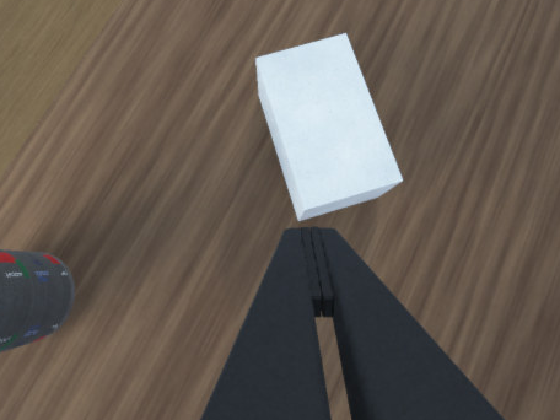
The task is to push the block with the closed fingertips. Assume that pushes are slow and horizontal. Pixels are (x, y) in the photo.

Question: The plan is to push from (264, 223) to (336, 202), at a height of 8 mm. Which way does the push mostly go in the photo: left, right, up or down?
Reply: right

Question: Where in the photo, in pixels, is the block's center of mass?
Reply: (321, 132)

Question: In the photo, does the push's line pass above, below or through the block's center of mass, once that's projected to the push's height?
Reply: Below it

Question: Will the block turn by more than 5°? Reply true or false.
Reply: true
